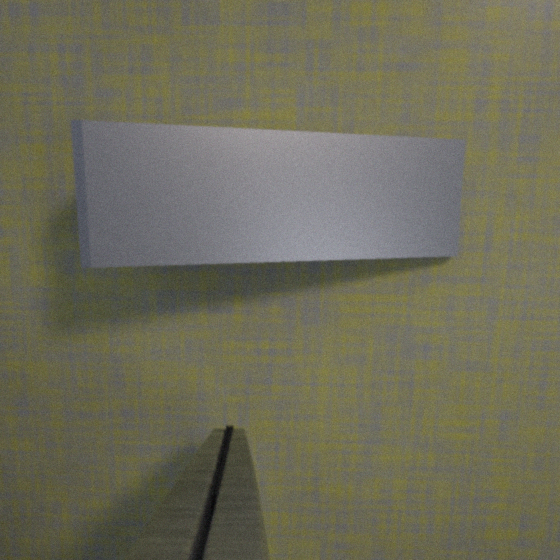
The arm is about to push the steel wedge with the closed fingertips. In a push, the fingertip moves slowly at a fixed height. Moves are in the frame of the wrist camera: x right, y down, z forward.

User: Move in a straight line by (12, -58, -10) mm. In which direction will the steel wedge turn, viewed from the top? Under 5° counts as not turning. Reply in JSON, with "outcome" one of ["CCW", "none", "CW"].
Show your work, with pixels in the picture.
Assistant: The push goes from (231, 457) to (284, 206).
In the picture, it goes mostly up.
The center of mass is at (243, 198).
The push's line passes right of the center of mass.
Pushing up, right of the center of mass, turns it counterclockwise.
Answer: {"outcome": "CCW"}

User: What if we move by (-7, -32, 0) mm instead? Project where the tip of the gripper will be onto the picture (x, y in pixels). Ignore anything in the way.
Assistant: (200, 323)
